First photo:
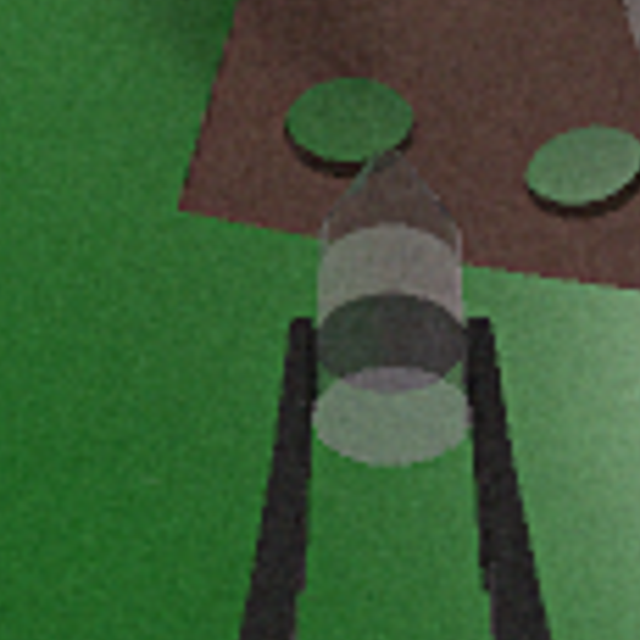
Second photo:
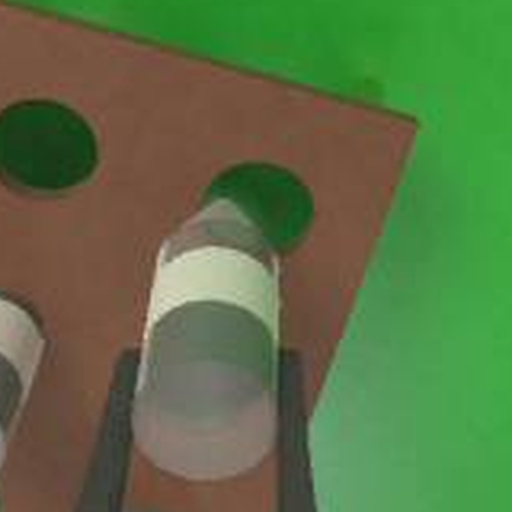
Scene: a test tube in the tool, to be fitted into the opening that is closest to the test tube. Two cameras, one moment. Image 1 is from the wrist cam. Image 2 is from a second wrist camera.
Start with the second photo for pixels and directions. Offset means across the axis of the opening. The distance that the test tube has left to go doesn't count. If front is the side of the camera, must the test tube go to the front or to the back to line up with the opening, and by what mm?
To the back, 1.7 mm.

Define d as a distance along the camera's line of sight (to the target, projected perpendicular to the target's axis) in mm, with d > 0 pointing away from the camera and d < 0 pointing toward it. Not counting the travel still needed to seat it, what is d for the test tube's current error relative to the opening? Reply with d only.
-1.7

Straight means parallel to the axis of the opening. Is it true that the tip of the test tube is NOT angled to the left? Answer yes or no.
no

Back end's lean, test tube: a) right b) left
a

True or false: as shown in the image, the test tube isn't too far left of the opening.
False
